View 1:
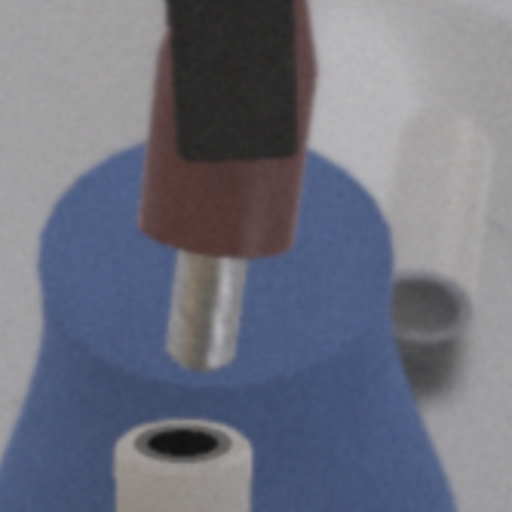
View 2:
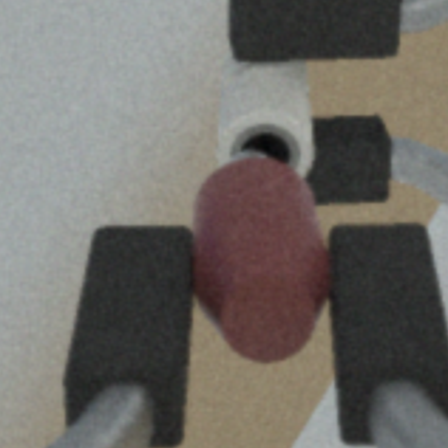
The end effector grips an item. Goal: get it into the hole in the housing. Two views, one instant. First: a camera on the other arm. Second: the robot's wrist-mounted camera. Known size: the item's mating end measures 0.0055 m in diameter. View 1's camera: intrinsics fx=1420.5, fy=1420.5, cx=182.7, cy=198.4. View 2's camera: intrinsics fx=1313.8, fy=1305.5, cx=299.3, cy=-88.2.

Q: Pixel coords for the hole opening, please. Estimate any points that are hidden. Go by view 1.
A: [183, 443]

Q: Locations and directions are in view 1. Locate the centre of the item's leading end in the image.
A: [198, 361]

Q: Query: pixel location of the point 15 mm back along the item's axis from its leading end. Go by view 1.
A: [222, 182]

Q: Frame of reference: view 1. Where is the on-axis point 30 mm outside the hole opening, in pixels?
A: [183, 69]

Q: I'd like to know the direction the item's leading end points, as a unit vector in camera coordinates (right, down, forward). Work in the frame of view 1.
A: [-0.12, 0.95, 0.28]

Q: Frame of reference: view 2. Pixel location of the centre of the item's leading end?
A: [248, 171]

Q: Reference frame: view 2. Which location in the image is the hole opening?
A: [265, 154]

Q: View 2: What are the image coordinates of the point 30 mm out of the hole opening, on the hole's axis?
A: [266, 315]

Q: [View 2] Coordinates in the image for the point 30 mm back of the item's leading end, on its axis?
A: [267, 309]

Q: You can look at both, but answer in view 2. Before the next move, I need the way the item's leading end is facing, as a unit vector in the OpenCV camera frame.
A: [-0.09, -0.20, 0.98]

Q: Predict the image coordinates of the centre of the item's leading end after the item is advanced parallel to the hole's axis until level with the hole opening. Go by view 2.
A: [248, 144]

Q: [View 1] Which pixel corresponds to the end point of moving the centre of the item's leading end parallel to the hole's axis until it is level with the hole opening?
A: [198, 434]

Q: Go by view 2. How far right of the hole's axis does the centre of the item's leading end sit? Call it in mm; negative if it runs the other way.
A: -2

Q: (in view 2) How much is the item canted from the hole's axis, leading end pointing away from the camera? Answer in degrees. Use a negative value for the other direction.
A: +7

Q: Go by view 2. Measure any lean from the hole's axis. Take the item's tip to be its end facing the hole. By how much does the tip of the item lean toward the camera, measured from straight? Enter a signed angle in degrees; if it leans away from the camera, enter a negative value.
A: -7°

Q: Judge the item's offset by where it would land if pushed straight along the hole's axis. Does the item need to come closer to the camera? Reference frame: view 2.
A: No.

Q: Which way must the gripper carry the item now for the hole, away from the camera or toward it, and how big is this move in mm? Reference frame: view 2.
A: Away from the camera, 1 mm.

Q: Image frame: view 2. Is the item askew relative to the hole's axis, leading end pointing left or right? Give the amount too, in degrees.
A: left, 4 deg

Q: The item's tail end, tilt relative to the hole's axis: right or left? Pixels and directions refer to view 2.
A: right

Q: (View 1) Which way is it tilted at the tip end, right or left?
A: left

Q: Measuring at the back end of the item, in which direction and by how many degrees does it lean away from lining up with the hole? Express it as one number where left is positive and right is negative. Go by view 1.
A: -7°
